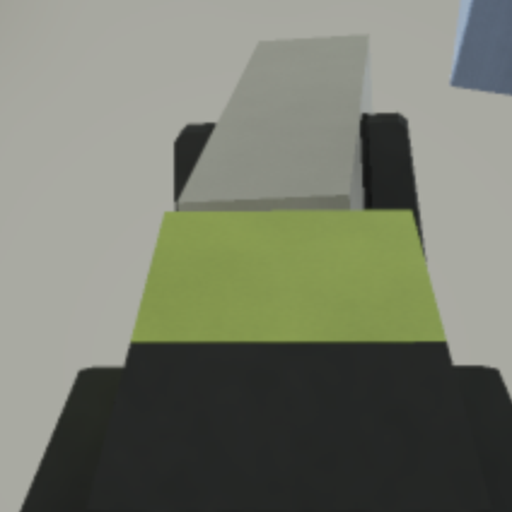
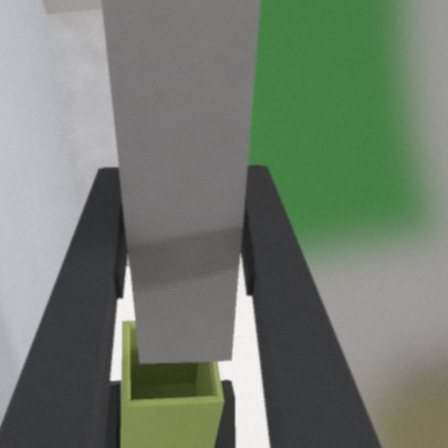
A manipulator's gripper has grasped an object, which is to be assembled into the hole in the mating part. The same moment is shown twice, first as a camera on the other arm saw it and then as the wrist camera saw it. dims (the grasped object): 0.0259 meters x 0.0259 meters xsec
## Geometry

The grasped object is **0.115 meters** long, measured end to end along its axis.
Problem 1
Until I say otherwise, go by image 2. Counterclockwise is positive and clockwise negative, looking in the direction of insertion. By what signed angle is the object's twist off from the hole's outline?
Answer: -4°

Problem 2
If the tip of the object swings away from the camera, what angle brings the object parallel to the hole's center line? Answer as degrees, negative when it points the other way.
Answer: -1

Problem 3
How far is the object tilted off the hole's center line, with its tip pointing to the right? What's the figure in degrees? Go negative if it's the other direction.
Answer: 5

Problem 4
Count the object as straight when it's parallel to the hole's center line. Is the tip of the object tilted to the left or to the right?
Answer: The tip is tilted to the right.

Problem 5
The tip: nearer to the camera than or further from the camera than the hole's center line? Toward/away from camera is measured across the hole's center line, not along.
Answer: nearer

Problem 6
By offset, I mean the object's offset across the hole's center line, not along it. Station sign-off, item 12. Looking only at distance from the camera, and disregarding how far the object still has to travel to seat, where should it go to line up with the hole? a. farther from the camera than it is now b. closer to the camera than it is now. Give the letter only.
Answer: a
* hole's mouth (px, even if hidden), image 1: x=288, y=322
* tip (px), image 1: x=269, y=278
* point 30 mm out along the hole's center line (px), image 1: x=287, y=240
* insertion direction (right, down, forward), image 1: [-0.01, 0.47, -0.88]
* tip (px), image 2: x=185, y=323
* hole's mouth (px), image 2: x=170, y=359
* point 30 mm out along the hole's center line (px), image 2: x=176, y=300
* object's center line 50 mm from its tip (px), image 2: x=183, y=197
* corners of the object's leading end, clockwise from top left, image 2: x=144, y=289, x=225, y=288, x=232, y=361, x=139, y=363
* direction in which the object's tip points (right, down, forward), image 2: [-0.01, 0.79, 0.62]
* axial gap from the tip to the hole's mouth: 0.0244 m
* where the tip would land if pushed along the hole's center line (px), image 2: x=179, y=369
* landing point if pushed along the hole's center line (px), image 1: x=267, y=348

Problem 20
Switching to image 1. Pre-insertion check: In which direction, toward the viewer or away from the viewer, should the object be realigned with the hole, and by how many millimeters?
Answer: Toward the viewer, 4.1 mm

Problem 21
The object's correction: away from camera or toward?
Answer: Toward the camera.
